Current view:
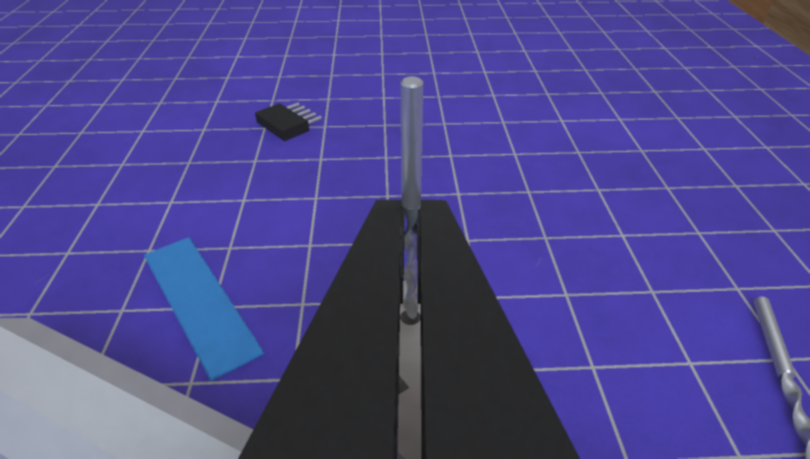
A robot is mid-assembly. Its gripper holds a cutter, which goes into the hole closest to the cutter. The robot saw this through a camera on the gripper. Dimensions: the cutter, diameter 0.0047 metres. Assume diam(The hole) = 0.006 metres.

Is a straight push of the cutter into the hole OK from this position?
Yes. It's lined up and straight, so guide it straight in.
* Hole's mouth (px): [410, 317]
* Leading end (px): [410, 313]
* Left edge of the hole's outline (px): [400, 317]
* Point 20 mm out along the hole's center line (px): [410, 267]
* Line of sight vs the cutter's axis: 42°
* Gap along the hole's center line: 2 mm
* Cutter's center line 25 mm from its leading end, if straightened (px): [410, 248]
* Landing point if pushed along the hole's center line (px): [410, 317]
